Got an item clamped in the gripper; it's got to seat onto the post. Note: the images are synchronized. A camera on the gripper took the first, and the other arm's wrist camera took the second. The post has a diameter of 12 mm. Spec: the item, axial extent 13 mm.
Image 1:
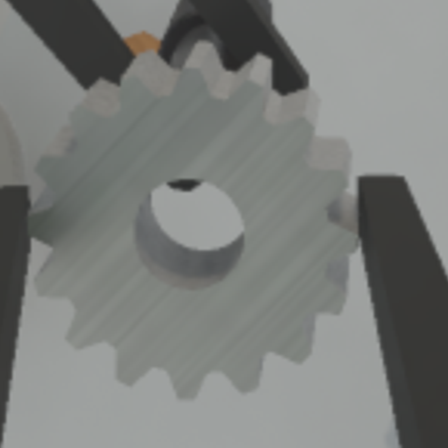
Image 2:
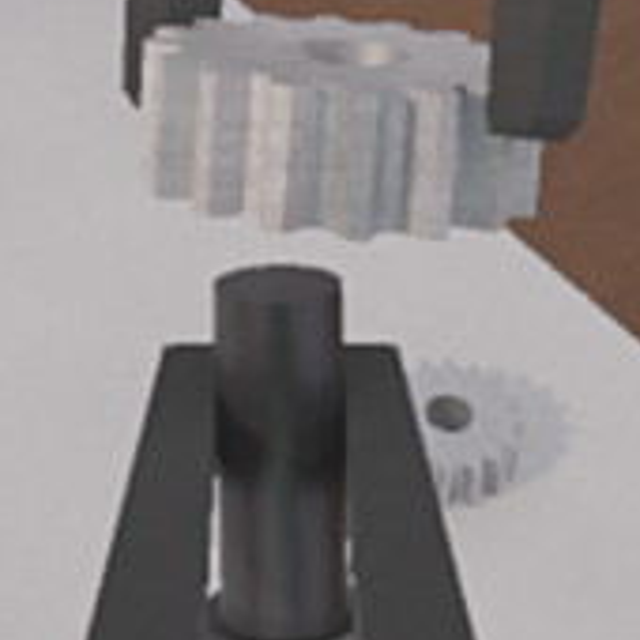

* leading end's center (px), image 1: (202,198)
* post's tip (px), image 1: (204,109)
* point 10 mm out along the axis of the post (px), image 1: (200,127)
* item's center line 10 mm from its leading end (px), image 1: (192,226)
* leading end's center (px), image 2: (336,184)
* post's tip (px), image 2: (277,282)
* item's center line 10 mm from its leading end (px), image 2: (343,81)
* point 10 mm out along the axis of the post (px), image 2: (274,174)
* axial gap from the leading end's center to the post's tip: 7.2 mm
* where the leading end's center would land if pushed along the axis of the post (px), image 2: (337,259)
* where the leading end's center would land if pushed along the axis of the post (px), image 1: (205,183)
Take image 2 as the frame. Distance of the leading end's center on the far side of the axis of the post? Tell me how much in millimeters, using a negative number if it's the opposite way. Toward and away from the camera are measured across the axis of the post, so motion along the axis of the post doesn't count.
7.1
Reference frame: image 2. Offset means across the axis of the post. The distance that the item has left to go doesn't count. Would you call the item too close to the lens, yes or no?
No
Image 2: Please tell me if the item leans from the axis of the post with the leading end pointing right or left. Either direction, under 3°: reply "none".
left
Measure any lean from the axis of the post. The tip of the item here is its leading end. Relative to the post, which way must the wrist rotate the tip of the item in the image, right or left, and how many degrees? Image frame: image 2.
Right, 5.2 degrees
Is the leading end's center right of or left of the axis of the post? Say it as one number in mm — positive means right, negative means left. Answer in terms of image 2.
5.7
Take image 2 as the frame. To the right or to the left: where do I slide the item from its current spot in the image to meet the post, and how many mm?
To the left, 5.7 mm
